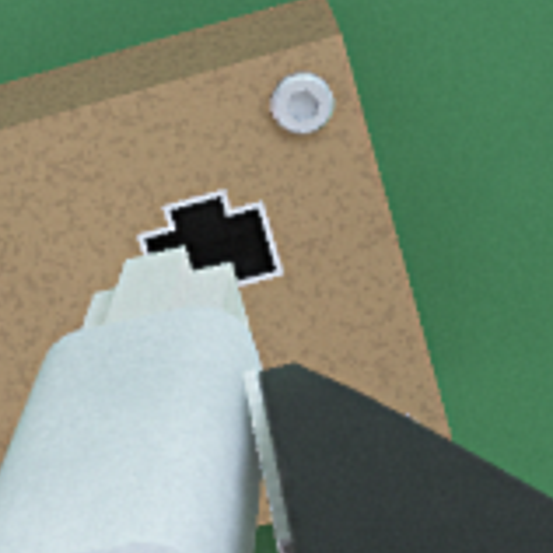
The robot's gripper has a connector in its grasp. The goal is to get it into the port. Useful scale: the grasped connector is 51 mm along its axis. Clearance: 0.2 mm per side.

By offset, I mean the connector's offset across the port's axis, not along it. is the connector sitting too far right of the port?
no
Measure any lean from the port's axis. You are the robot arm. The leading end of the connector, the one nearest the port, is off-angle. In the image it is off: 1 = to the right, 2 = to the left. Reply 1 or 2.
1
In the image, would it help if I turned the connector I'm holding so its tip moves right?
No
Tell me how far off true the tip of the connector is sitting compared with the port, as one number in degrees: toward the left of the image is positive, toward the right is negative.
-5°
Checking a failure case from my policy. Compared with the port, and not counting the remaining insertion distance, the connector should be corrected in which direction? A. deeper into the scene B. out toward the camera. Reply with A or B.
A
